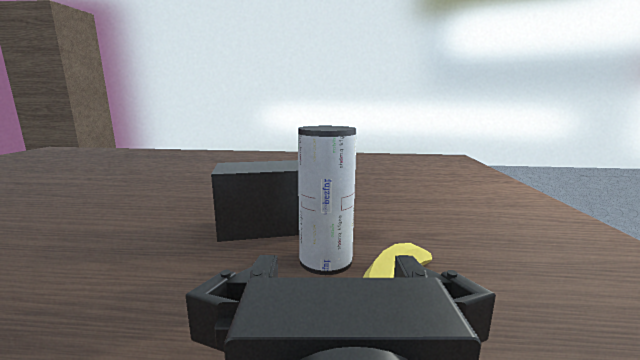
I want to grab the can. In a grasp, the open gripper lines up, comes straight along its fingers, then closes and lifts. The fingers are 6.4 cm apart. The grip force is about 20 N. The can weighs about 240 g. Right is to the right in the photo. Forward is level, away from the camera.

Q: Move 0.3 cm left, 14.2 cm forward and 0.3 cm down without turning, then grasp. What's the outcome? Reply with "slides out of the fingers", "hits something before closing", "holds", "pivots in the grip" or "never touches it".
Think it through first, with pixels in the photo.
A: Open fingertips: [293, 197] and [357, 197]
Their height above the table: 6.4 cm
Way in: clear.
The fingers overlap it by 3.9 cm from their tips.
Width at the pads: 5.2 cm
Once gripped, the pads press on it head-on.
Weight: about 240 g
Center of mass: [326, 198]
The pads can hold that.
Answer: holds

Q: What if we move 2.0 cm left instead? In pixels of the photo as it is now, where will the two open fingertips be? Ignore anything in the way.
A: [241, 272] and [357, 272]

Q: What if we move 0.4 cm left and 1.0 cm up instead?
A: [269, 256] and [387, 256]

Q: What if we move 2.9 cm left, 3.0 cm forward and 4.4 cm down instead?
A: [243, 305] and [337, 305]

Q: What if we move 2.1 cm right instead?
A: [316, 273] and [431, 273]

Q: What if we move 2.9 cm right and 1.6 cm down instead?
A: [330, 298] and [443, 298]

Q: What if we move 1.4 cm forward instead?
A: [281, 259] and [388, 259]

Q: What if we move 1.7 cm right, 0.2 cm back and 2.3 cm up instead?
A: [307, 237] and [429, 237]

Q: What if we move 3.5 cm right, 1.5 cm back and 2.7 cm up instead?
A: [344, 240] and [476, 240]
